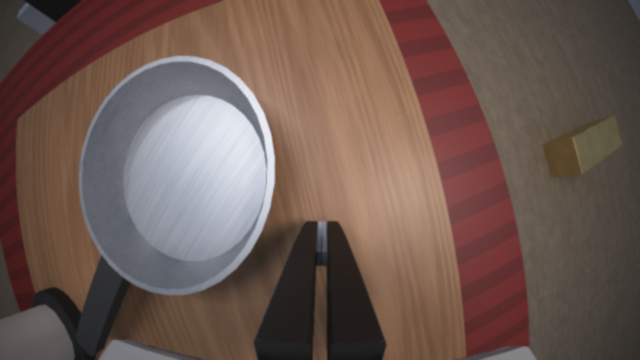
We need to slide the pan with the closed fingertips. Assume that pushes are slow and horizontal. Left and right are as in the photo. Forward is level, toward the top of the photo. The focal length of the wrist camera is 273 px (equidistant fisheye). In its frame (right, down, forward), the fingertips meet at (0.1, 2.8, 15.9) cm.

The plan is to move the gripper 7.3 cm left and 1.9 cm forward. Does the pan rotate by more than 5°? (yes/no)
no

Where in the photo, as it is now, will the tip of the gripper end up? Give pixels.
(205, 194)
